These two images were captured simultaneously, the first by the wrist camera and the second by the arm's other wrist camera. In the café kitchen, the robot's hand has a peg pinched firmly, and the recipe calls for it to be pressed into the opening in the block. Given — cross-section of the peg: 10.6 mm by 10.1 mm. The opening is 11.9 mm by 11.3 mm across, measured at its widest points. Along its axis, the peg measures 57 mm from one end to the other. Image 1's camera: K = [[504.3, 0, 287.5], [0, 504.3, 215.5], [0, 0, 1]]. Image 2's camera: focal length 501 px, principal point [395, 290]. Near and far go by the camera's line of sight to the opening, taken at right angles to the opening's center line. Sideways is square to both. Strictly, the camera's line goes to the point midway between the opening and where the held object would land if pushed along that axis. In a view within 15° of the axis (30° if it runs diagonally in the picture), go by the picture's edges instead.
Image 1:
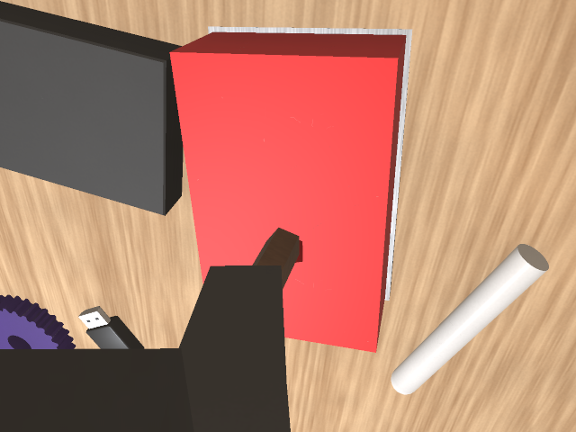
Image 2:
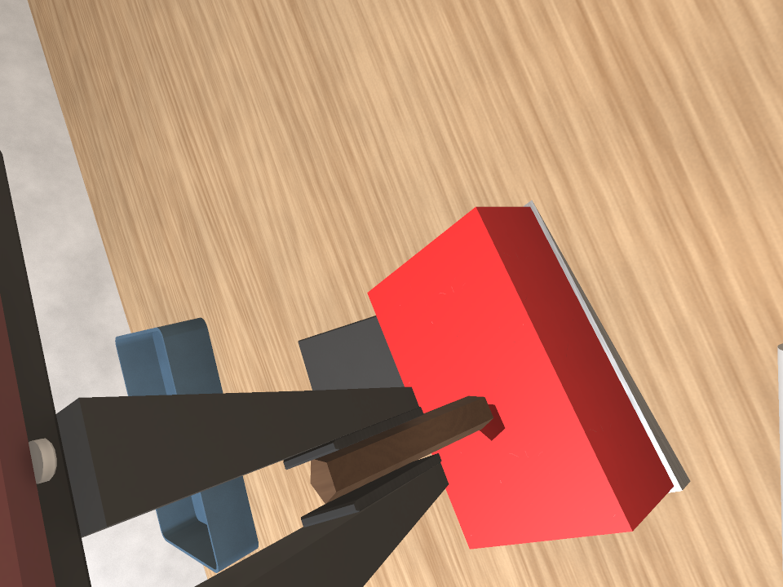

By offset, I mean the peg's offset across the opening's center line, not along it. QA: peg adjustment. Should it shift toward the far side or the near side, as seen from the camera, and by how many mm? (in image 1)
Far side, 3 mm
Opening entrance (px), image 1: [286, 249]
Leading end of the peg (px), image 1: [284, 243]
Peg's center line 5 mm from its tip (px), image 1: [279, 252]
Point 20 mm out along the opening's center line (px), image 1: [267, 289]
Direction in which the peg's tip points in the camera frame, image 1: [0.27, -0.48, 0.84]
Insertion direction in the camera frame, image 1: [0.26, -0.48, 0.83]
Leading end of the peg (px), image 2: [478, 411]
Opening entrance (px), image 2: [488, 420]
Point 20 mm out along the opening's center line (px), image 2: [444, 441]
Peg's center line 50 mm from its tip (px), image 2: [347, 468]
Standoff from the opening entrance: 2 mm
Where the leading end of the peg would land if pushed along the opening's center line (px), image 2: [483, 409]
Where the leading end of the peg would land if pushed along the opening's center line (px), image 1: [286, 239]

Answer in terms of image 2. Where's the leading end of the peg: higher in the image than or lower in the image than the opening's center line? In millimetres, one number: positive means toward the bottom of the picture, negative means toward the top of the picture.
-4

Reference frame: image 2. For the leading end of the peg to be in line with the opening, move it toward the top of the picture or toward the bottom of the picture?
Down
